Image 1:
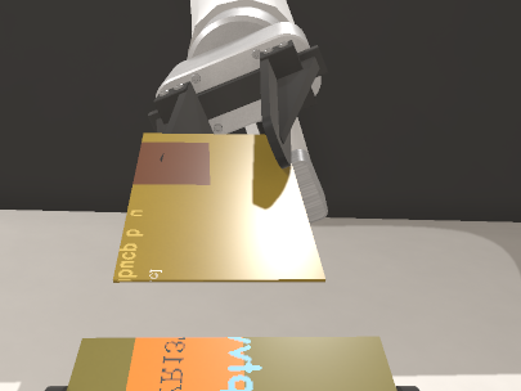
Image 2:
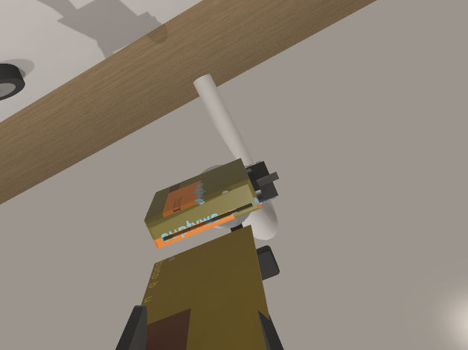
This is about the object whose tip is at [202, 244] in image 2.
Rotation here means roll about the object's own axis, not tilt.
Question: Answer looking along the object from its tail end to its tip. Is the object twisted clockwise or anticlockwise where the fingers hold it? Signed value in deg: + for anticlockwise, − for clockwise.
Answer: 25
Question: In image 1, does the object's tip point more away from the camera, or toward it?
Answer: Toward
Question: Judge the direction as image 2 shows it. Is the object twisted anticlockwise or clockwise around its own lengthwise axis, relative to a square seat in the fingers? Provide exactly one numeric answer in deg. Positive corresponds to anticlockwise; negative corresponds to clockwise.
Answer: 25
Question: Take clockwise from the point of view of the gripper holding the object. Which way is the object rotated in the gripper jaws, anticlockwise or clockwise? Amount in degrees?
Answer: 25° anticlockwise
